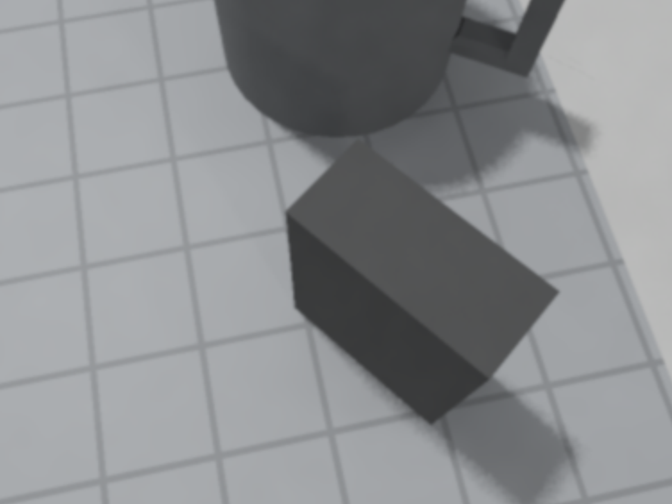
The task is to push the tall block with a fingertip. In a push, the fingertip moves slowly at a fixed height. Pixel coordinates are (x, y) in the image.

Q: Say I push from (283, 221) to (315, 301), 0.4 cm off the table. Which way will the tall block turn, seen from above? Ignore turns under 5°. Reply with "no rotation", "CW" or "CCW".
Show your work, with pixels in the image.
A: In the image, it goes mostly down.
The center of mass is at (399, 301). Projected to the push's height, it's at (386, 332).
The push's line passes left of the center of mass.
Pushing down, left of the center of mass, turns it counterclockwise.
Answer: CCW
